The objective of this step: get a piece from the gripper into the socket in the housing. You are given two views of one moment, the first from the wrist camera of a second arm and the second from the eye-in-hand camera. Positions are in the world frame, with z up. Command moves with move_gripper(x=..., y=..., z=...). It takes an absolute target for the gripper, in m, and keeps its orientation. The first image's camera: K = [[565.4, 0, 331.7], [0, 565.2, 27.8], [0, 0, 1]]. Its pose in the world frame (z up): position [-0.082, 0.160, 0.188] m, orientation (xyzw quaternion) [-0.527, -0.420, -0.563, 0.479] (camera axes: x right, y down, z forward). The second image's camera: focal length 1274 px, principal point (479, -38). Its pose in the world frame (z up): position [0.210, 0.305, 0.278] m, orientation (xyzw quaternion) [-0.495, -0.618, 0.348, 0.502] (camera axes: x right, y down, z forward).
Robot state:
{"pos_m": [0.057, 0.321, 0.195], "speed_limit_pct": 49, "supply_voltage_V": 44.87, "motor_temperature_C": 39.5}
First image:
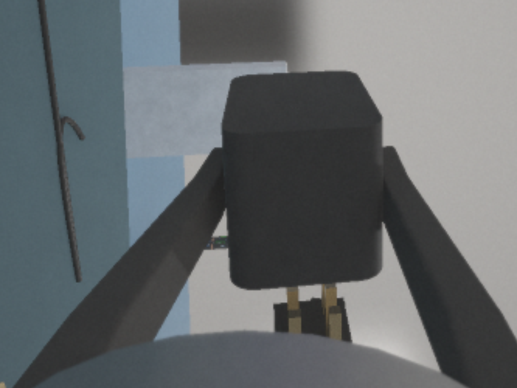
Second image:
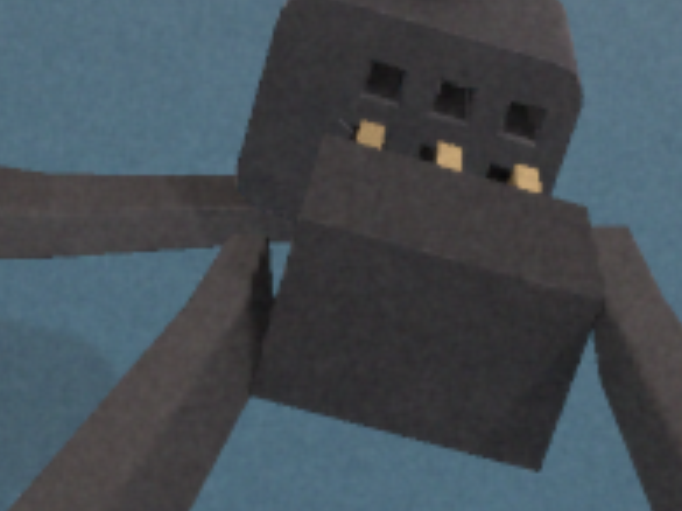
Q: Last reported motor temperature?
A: 39.5 C
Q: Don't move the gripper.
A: move_gripper(x=0.057, y=0.321, z=0.195)
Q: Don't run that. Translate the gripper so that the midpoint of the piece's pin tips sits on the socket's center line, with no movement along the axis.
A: move_gripper(x=0.057, y=0.321, z=0.195)
